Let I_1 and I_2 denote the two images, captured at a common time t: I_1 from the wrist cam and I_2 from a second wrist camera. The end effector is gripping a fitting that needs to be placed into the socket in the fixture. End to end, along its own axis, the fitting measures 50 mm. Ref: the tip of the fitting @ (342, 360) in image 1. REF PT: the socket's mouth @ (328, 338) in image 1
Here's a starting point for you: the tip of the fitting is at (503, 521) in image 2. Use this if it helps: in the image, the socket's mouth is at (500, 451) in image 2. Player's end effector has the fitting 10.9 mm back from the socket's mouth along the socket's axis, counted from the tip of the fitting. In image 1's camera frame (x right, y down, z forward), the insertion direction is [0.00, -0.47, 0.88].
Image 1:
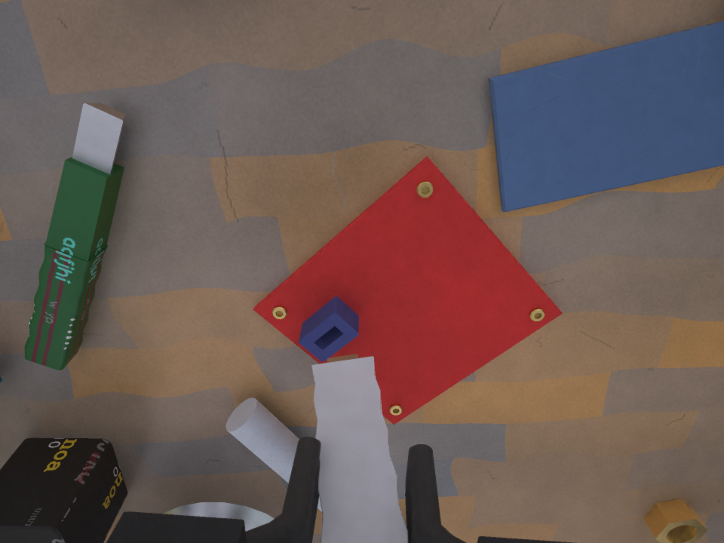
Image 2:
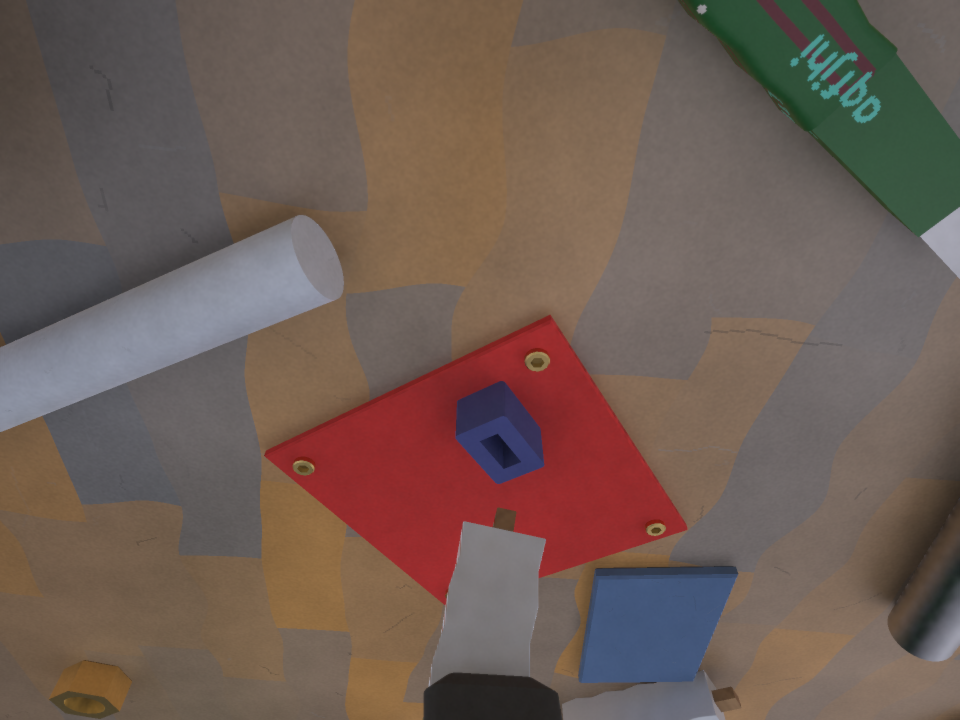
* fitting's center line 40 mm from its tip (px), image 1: (362, 521)
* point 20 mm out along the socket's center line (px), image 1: (323, 388)
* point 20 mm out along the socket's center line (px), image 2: (504, 554)
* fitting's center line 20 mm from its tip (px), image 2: (482, 647)
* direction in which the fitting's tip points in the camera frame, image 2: [0.17, -0.69, 0.71]
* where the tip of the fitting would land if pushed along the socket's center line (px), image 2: (501, 469)
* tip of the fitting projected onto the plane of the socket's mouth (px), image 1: (344, 334)
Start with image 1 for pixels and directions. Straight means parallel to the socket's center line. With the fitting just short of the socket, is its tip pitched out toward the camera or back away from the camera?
Out toward the camera
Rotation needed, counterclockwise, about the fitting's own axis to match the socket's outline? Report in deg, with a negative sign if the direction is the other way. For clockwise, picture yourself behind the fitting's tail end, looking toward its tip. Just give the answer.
38
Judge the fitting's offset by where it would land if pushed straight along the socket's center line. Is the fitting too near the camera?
Yes
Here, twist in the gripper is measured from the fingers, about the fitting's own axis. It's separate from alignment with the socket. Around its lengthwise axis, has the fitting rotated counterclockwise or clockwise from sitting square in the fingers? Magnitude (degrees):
counterclockwise, 6°
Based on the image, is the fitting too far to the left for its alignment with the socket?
No
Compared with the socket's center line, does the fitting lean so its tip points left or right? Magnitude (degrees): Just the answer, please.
left, 8°
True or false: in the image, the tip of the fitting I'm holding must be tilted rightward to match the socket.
True
